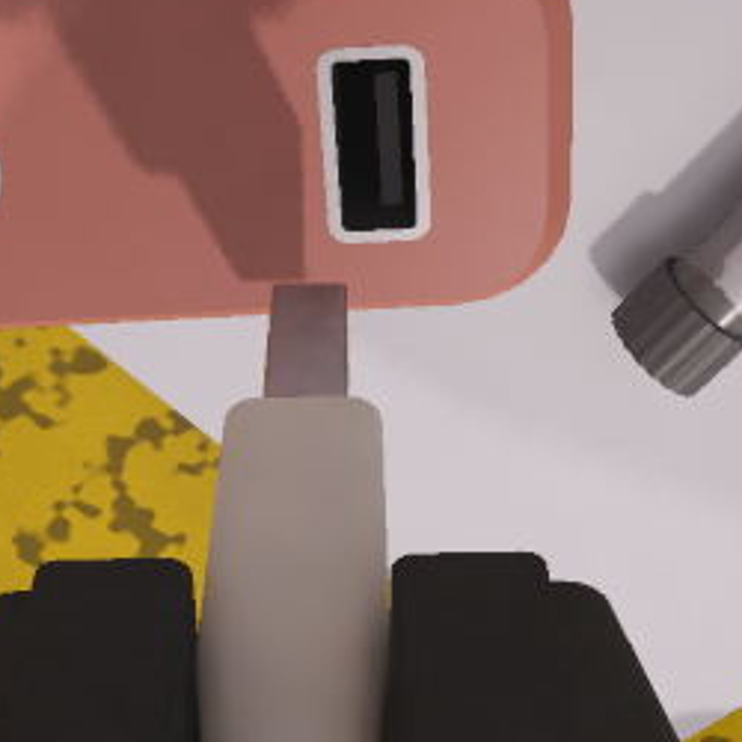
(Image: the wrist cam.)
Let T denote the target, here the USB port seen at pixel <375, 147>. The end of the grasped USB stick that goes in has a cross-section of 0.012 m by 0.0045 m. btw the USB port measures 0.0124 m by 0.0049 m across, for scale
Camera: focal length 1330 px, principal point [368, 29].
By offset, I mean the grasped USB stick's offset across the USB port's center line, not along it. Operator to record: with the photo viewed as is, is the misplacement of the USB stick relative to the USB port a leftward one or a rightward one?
Leftward

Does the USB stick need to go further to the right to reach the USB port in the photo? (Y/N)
Y

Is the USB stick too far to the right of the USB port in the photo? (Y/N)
N

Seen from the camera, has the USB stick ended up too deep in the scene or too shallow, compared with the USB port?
Too deep

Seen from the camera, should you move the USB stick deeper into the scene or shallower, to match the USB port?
Shallower

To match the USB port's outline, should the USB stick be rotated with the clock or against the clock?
against
